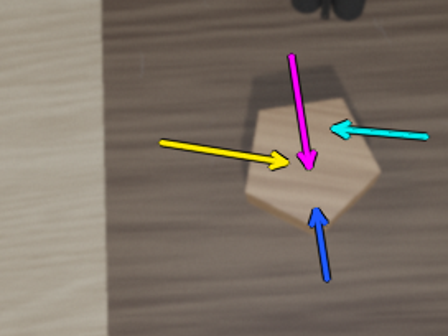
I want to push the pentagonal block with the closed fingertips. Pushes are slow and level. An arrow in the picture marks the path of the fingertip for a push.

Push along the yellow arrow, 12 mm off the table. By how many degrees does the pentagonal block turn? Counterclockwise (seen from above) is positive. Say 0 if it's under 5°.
0
